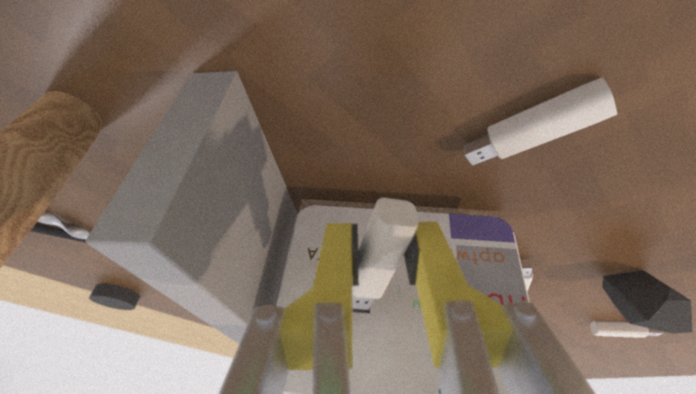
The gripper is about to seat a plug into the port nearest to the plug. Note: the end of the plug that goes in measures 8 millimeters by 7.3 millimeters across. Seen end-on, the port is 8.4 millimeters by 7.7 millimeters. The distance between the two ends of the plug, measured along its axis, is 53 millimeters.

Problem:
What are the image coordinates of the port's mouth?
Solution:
(360, 303)
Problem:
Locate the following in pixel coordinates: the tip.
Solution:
(358, 301)
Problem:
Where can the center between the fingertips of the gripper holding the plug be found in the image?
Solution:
(381, 239)
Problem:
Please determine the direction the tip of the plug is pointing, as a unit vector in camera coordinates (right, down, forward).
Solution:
[-0.21, 0.70, 0.68]
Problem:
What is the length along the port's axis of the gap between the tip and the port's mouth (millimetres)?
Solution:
8.3
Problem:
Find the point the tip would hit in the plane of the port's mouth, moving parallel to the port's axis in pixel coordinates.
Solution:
(358, 307)
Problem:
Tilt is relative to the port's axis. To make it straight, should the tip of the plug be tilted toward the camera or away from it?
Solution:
The tip should be tilted 10° away from the camera.
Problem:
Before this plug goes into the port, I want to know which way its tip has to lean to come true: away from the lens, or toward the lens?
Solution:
Away from the lens
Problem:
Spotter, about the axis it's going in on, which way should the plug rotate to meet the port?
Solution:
Clockwise
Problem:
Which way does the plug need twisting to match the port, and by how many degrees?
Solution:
Clockwise, 6°
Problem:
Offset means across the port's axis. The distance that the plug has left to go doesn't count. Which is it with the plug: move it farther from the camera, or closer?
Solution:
Move it farther from the camera, 1.7 mm.
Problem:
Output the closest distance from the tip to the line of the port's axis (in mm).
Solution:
2.0
